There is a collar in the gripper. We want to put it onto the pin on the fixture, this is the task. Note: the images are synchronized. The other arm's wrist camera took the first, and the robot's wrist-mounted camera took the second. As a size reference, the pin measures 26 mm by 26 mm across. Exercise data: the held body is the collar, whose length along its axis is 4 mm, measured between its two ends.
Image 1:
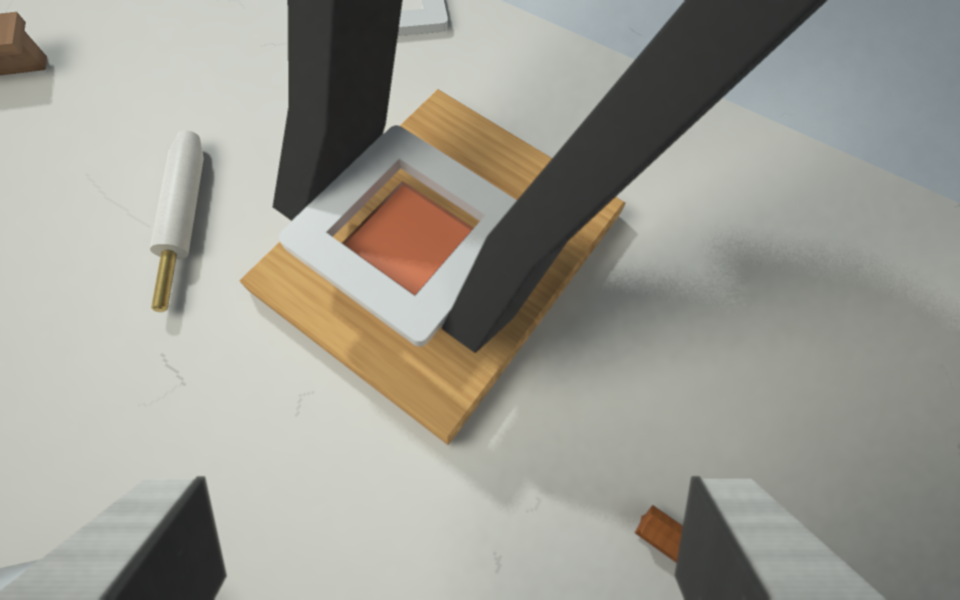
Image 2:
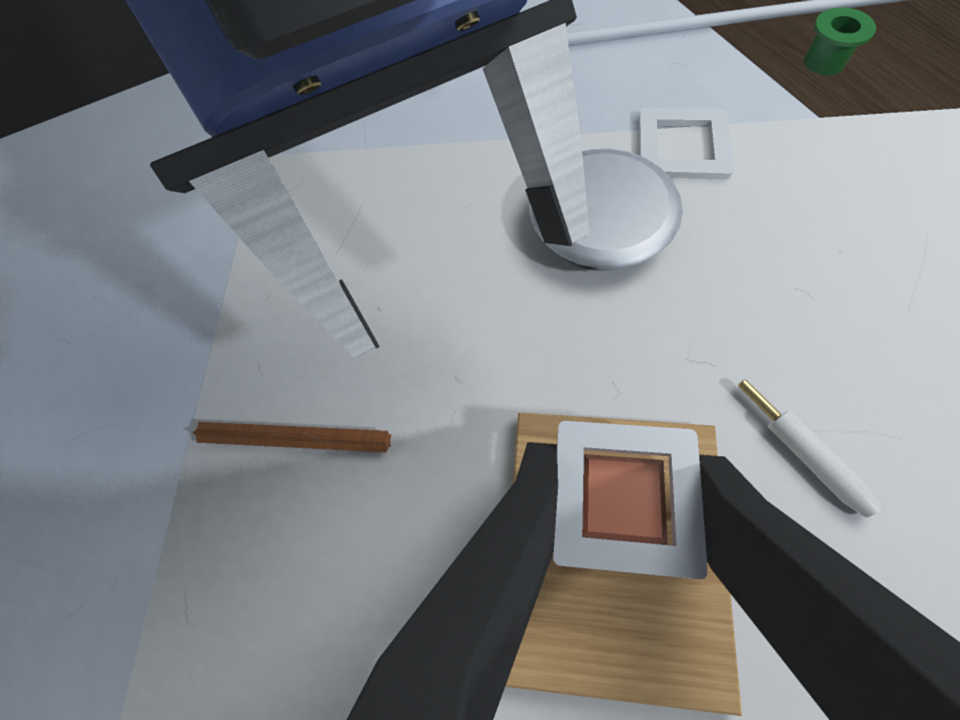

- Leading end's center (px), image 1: x=408, y=232
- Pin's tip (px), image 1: x=408, y=237
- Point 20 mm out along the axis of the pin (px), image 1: x=400, y=190
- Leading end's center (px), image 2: x=625, y=496
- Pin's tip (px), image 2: x=624, y=497
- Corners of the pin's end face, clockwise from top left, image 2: x=588, y=459, x=659, y=464, x=662, y=537, x=587, y=531
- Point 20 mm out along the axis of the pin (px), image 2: x=637, y=487
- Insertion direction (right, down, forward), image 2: [0.07, 0.40, 0.91]
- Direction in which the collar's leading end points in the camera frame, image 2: [0.08, 0.40, 0.91]
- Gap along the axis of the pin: 2.5 mm
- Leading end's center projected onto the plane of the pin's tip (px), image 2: x=624, y=497
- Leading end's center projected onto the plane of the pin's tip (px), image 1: x=408, y=237
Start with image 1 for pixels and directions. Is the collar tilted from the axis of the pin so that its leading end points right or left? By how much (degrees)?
0°
